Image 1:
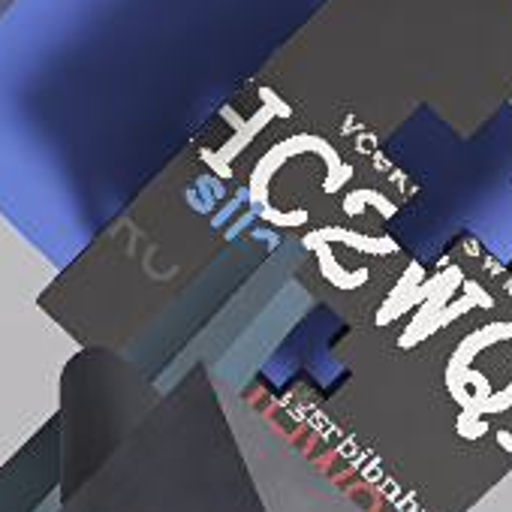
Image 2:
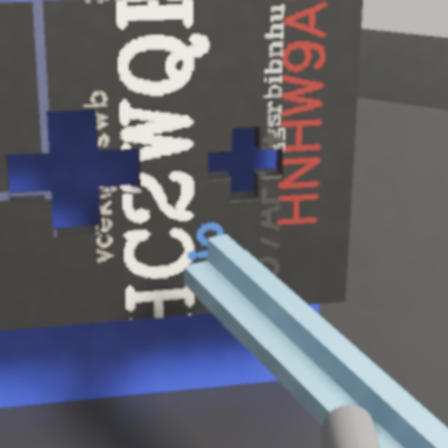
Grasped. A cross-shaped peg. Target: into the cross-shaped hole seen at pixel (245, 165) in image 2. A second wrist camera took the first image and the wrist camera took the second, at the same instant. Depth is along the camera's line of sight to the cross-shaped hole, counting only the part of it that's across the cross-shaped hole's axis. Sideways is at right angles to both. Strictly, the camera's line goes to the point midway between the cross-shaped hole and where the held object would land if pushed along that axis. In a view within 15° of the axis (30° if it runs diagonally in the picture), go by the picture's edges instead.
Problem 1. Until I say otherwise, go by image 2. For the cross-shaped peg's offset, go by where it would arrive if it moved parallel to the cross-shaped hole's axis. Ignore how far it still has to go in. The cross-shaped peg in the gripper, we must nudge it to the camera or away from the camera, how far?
To the camera, 9 mm.
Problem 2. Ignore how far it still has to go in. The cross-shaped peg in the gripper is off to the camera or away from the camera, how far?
Away from the camera, 9 mm.
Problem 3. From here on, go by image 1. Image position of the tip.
(272, 268)
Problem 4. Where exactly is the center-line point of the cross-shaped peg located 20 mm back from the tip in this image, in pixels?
(220, 326)
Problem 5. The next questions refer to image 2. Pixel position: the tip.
(213, 265)
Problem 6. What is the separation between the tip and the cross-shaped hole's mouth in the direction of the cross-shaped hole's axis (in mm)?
18
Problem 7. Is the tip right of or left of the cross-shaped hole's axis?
left
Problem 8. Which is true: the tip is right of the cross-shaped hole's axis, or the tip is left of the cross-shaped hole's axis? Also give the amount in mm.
16 mm left
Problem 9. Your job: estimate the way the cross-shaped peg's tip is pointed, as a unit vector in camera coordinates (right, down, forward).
[-0.51, -0.42, 0.75]
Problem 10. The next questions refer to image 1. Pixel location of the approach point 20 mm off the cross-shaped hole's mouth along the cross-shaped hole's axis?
(298, 394)
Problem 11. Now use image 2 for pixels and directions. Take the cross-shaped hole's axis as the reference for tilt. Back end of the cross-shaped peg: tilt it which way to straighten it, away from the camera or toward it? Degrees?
Toward the camera, 16°
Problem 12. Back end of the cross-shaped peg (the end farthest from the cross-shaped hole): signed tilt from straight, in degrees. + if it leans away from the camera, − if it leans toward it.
16°
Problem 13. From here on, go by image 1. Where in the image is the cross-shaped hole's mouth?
(300, 350)
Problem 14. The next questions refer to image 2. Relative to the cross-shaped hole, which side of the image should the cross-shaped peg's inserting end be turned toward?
Right
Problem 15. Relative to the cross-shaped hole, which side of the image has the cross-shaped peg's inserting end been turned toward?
Left
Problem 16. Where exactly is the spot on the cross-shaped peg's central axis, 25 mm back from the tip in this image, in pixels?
(280, 329)
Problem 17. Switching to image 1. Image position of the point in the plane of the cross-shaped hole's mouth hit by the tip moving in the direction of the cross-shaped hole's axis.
(276, 239)
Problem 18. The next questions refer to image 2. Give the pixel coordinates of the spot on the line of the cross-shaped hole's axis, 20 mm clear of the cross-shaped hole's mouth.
(266, 197)
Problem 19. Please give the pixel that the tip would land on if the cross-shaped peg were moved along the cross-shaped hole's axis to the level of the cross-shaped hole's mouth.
(198, 231)
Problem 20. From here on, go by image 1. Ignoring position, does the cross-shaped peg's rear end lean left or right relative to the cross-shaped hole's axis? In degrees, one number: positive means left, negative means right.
+18
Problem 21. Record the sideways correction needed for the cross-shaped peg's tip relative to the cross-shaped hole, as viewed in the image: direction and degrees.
Left, 18°
